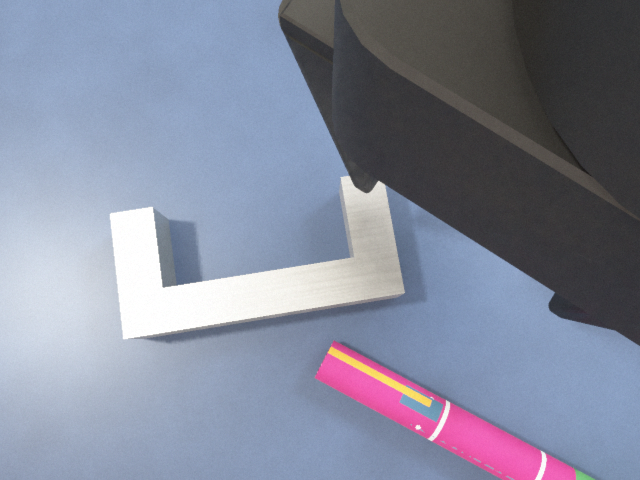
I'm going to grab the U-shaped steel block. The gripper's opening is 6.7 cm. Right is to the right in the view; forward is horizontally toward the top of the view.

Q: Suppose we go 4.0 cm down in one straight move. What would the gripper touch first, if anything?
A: The U-shaped steel block
